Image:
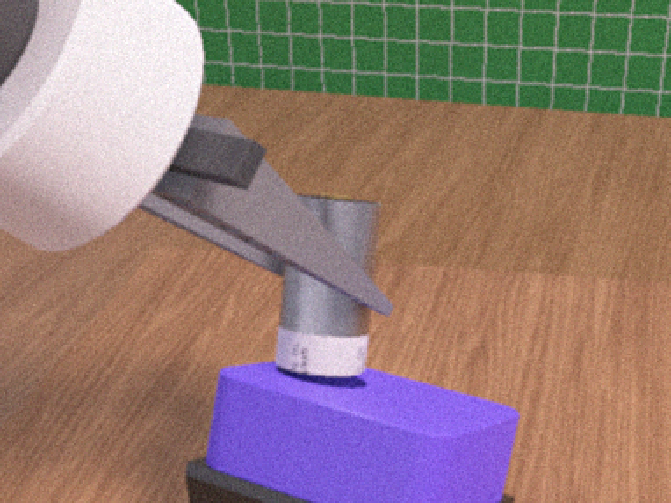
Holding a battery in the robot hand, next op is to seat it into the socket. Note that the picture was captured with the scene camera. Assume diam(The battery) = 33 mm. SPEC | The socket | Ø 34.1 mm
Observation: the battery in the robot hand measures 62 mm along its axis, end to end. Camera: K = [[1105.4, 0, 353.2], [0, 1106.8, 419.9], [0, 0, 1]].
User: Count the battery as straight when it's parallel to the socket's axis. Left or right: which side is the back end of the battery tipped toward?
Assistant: Left
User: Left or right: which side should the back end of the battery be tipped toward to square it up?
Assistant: Right
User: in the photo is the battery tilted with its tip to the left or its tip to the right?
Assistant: right
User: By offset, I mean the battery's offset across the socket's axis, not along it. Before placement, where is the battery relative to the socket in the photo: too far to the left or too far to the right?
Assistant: It's too far to the left.
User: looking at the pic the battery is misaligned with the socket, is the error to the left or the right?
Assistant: to the left
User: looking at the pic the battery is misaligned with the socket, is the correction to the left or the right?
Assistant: to the right
